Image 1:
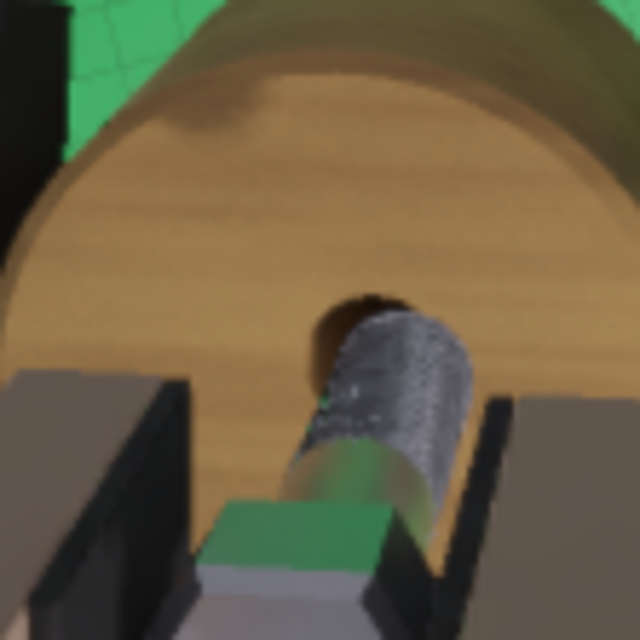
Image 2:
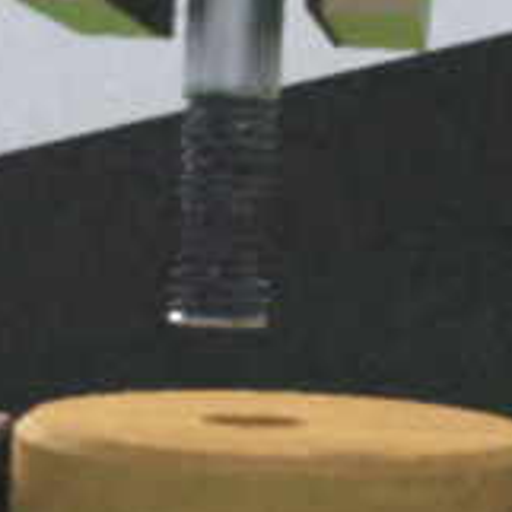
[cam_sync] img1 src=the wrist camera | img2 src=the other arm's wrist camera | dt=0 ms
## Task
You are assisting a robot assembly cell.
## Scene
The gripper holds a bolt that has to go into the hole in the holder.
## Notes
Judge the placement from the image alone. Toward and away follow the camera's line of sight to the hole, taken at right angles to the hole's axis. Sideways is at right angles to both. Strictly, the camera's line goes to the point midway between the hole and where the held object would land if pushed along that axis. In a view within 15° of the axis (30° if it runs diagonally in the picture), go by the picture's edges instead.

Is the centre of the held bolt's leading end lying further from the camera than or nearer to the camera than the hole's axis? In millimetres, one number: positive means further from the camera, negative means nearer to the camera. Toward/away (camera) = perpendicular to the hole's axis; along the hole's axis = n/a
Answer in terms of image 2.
-2.3
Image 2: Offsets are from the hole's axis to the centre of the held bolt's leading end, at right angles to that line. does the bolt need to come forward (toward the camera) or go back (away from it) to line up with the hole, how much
back, 2.3 mm
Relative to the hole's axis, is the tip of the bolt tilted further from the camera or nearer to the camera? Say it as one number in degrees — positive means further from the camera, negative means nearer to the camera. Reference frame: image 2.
0
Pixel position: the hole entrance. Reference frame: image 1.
[375, 363]
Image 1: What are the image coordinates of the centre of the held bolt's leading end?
[406, 375]
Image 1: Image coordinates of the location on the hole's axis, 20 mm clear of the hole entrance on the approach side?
[331, 471]
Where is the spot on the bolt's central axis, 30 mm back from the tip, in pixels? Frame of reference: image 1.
[337, 563]
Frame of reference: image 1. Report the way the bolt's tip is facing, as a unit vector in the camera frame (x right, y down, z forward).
[0.05, -0.22, 0.97]
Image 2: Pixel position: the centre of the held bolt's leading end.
[218, 324]
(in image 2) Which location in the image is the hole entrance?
[253, 420]
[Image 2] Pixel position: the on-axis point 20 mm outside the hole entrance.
[264, 224]
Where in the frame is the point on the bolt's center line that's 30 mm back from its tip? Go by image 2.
[235, 24]
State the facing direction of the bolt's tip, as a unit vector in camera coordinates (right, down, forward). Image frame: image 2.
[-0.05, 1.00, -0.01]
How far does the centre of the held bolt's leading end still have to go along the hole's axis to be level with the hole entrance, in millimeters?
9.8 mm
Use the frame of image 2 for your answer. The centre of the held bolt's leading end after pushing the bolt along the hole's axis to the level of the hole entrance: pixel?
[212, 422]
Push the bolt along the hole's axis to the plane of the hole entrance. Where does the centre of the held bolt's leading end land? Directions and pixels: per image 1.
[424, 326]
